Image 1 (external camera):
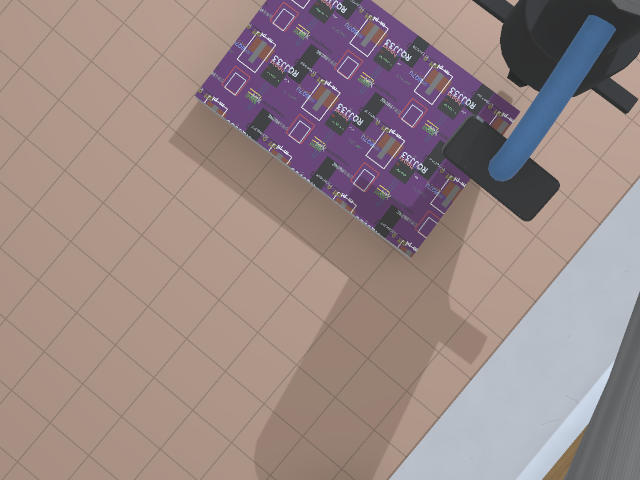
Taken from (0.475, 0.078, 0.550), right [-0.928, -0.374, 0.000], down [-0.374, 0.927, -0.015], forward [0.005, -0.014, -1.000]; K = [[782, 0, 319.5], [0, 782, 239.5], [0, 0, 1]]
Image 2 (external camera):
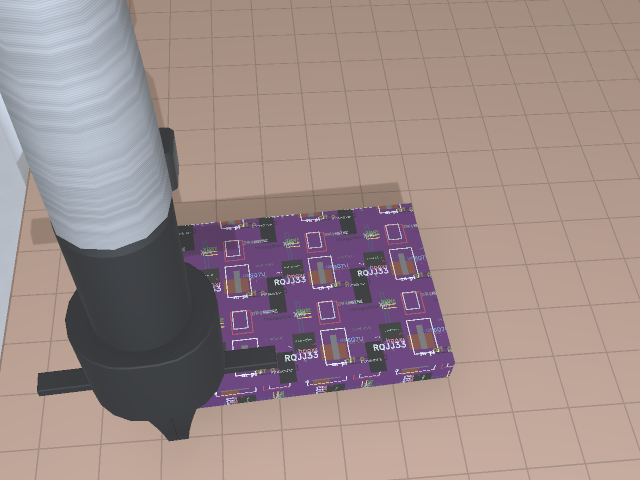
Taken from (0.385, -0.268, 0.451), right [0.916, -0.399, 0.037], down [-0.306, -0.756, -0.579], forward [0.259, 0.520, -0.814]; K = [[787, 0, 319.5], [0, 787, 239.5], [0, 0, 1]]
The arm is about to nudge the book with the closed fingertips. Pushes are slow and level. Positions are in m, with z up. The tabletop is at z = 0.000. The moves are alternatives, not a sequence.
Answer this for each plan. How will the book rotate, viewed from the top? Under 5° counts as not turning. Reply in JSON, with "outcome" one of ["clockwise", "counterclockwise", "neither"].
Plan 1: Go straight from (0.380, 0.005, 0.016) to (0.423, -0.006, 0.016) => {"outcome": "neither"}
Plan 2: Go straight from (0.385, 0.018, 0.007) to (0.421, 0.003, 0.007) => {"outcome": "neither"}
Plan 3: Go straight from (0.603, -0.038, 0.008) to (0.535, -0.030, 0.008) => {"outcome": "neither"}
